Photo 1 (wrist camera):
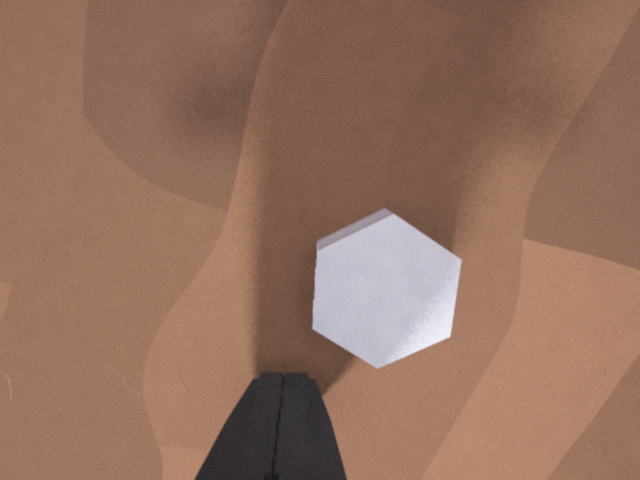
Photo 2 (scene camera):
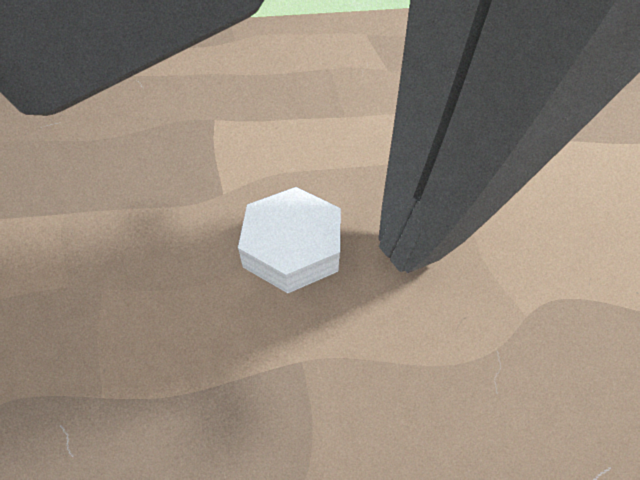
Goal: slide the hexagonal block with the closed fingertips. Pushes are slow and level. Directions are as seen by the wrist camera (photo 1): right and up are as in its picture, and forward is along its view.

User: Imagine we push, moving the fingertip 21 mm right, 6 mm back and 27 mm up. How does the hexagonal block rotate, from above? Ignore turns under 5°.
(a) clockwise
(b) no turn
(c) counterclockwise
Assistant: b
